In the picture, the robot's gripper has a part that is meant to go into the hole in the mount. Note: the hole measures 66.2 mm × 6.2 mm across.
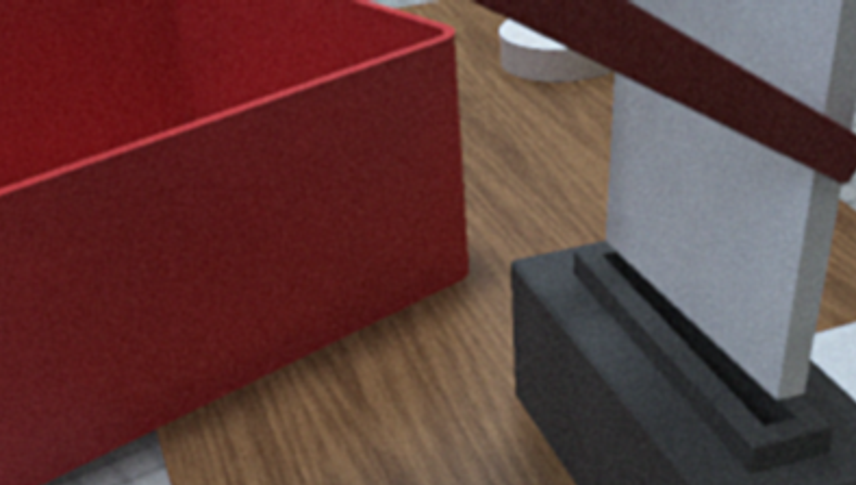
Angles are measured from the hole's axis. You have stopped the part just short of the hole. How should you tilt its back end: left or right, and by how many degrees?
Left, 2°
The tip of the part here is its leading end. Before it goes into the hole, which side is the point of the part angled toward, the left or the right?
It's angled toward the left.
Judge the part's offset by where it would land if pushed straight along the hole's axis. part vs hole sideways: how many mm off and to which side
0.7 mm, right
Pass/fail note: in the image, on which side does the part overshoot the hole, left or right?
Right
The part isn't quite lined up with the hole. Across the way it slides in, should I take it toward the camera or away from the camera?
away
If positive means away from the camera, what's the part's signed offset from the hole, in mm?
-1.8 mm
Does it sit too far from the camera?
No.
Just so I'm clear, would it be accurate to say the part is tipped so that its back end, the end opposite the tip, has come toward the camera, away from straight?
No
